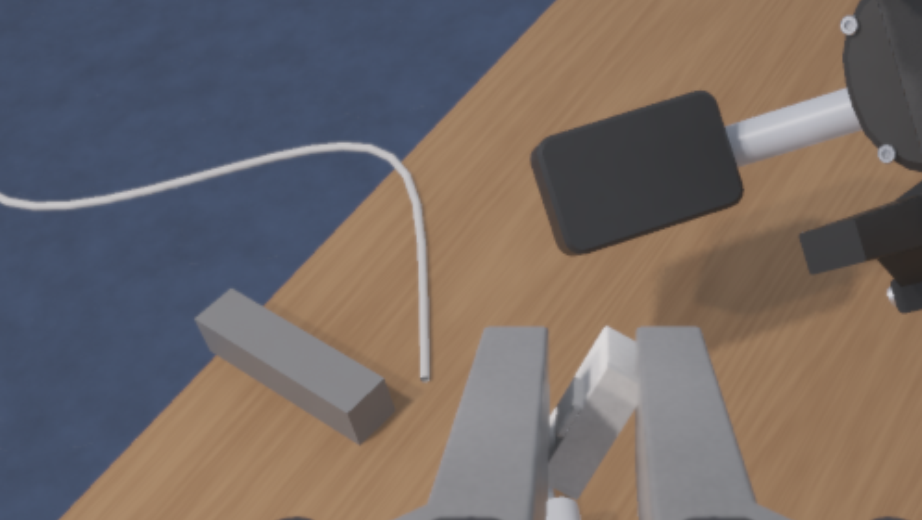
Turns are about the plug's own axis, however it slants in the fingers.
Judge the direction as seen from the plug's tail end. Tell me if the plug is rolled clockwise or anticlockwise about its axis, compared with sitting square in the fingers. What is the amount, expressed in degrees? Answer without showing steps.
clockwise, 30°
